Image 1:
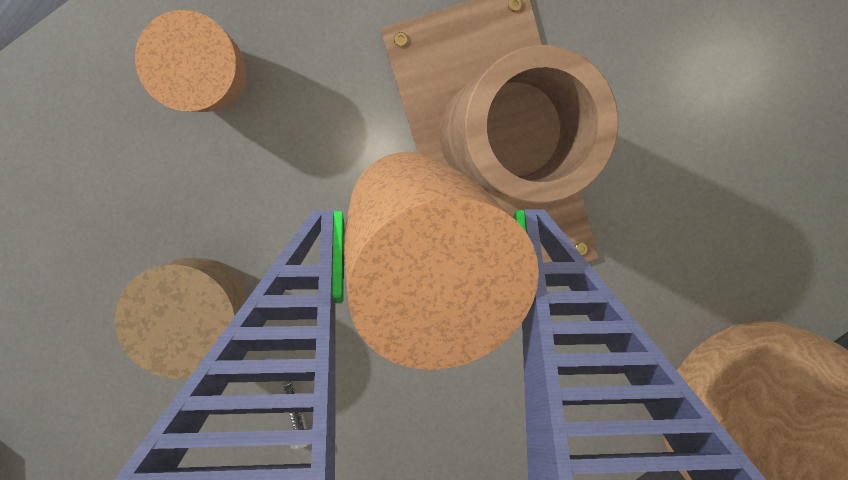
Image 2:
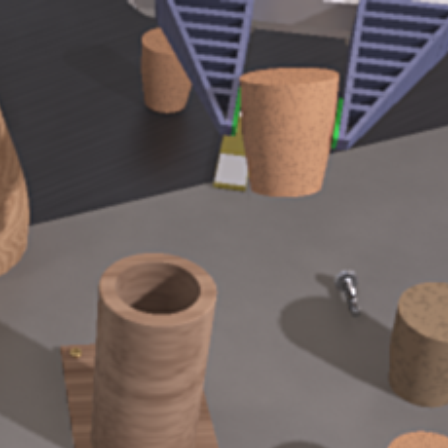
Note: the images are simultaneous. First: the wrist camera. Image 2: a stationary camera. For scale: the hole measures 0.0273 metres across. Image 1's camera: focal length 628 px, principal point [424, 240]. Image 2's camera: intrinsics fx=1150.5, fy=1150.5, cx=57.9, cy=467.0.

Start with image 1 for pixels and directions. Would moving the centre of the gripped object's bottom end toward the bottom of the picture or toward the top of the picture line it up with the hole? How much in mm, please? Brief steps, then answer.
Leading end at [405, 204], hole at [542, 125]
Gap along the axis ≈ 31.6 mm
Pushed straight in, it lands at [400, 193]
Its miss has a component of 68.2 px toward the bottom of the picture
Scale that way ≈ 4.2 px/mm
Offset = 68.2 / 4.2 = 16.2 mm
Final answer: 16.2 mm up
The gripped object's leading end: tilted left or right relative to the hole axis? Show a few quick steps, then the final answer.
Leading end at [405, 204]
30 mm back along its center line: [441, 280]
If it were straight, that would be at [413, 221]
The difference has a component of 29.3 px right
At about 6.84 px/mm, that's 29.3 / 6.84 = 4.3 mm
Its tail end leans asin(4.3 / 30) = 8° that way, so its leading end points left
Final answer: Left
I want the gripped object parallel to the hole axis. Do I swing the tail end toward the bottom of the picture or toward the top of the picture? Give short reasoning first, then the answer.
Leading end at [405, 204]
30 mm back along its center line: [441, 280]
If it were straight, that would be at [413, 221]
The difference has a component of 61.2 px toward the bottom of the picture
At about 6.78 px/mm, that's 61.2 / 6.78 = 9.0 mm
Its tail end leans asin(9.0 / 30) = 17° that way, so its leading end points toward the top of the picture
Final answer: Up
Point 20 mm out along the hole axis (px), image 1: [567, 121]
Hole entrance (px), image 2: [157, 287]
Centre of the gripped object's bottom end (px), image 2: [285, 188]
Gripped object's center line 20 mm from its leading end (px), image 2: [287, 120]
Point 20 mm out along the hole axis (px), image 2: [163, 235]
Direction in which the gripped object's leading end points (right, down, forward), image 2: [0.06, 0.88, 0.46]
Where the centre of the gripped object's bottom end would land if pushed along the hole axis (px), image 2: [270, 272]
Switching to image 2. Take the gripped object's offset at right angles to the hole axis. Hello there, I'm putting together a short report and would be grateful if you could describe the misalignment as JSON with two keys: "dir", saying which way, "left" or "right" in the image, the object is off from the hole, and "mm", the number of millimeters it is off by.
{"dir": "right", "mm": 34.8}
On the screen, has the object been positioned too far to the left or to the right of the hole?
It has been positioned too far to the right.
